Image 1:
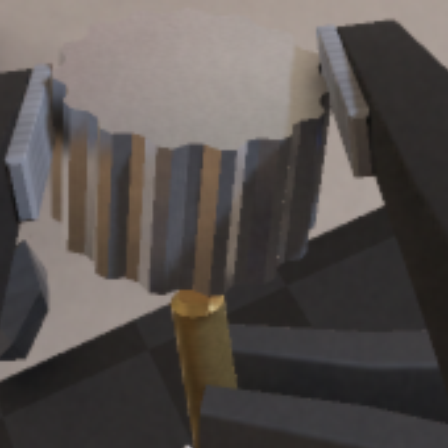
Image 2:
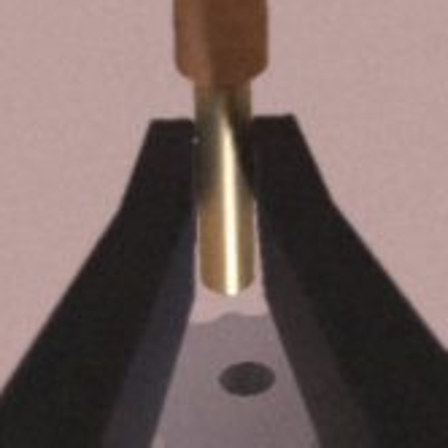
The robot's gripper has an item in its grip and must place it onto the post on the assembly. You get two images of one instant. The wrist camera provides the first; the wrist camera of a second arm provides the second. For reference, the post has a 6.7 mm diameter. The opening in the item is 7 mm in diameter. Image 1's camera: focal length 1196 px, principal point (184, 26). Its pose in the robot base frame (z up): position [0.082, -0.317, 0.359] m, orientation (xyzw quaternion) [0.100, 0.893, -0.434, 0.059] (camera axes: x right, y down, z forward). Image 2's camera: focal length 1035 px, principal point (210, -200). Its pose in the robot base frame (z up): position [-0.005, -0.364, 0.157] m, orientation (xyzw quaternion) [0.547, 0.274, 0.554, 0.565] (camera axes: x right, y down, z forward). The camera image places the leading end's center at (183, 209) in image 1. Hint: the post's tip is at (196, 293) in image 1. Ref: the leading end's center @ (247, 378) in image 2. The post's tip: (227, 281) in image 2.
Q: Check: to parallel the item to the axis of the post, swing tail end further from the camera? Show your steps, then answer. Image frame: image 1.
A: Leading end at (183, 209)
10 mm back along its center line: (188, 138)
If it were straight, that would be at (171, 135)
The difference has a component of 3.9 px nearer to the camera
At about 4.16 px/mm, that's 3.9 / 4.16 = 0.9 mm
Its tail end leans asin(0.9 / 10) = 5° that way, so its leading end points further from the camera
Final answer: yes
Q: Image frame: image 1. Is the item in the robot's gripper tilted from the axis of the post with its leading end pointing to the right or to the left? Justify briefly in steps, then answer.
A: Leading end at (183, 209)
10 mm back along its center line: (188, 138)
If it were straight, that would be at (171, 135)
The difference has a component of 16.0 px to the right
At about 8.74 px/mm, that's 16.0 / 8.74 = 1.8 mm
Its tail end leans asin(1.8 / 10) = 10° that way, so its leading end points to the left
Final answer: left
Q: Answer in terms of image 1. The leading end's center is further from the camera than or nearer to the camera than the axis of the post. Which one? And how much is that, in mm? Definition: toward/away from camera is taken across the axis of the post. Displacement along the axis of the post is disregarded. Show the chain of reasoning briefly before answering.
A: Image 1: leading end at (183, 209), post at (196, 293)
Image 2: leading end at (247, 378), post at (227, 281)
Let g be the gap along the axis, d the offset away from image 1's camera, and s the offset to the right in image 1
s ≈ 0.0 mm
In image 1 it looks 9.8 mm out along the axis: 0.81 g + 0.58 d = 9.8
In image 2 it looks 2.1 mm across the axis (right is positive): -0.97 d - 0.25 s = 2.1
Solving: g = 13.6 mm, d = -2.2 mm
Final answer: nearer, 2.2 mm
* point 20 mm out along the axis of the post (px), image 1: (174, 153)
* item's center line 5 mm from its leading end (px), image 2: (249, 417)
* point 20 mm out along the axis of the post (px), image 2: (231, 418)
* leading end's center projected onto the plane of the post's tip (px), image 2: (244, 284)
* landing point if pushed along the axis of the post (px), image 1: (197, 303)
